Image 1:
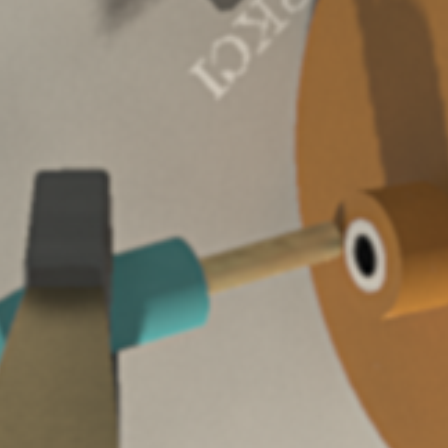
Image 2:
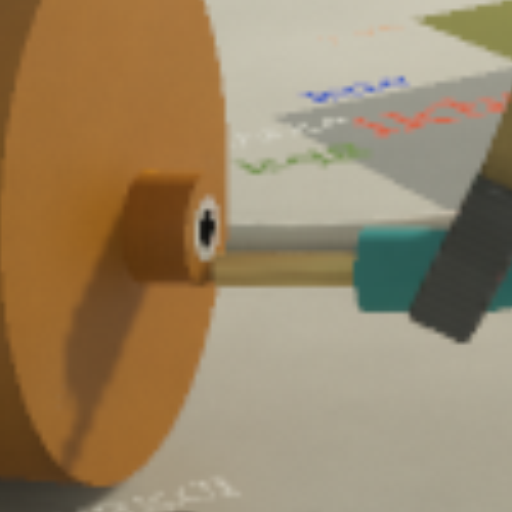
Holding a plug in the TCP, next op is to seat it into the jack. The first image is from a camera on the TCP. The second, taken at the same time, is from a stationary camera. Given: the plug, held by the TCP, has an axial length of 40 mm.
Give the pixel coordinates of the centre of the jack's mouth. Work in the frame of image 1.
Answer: (365, 255)
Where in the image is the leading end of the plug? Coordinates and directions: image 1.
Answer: (336, 237)
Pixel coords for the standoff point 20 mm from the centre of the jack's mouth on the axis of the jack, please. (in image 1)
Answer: (196, 287)
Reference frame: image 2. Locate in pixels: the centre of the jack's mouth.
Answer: (206, 228)
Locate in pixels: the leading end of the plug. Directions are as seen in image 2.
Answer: (212, 269)
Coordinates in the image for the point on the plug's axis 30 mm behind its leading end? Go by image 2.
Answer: (468, 270)
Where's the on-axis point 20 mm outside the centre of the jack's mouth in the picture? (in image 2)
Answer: (370, 234)
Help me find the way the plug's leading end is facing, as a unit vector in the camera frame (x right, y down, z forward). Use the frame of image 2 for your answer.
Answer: [-0.90, -0.05, 0.43]
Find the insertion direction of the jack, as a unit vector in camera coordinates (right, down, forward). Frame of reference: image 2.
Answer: [-0.85, -0.09, 0.51]
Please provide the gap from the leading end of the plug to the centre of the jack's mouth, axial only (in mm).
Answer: 0.3 mm
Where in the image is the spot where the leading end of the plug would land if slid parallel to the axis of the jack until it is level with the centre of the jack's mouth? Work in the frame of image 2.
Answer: (210, 269)
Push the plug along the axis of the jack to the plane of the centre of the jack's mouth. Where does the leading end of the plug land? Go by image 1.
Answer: (339, 236)
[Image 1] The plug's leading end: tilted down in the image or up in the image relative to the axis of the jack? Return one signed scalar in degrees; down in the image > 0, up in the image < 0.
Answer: -5
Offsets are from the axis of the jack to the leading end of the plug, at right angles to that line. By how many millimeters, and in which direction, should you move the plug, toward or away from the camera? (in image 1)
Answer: 4.6 mm toward the camera
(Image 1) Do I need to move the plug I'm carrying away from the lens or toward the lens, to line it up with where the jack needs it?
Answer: I need to move it toward the lens.
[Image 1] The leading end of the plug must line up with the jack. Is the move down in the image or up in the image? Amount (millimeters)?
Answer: down, 2.4 mm
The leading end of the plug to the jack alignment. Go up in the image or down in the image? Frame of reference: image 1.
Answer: down
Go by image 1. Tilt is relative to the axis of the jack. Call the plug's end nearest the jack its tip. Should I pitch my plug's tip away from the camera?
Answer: Yes.
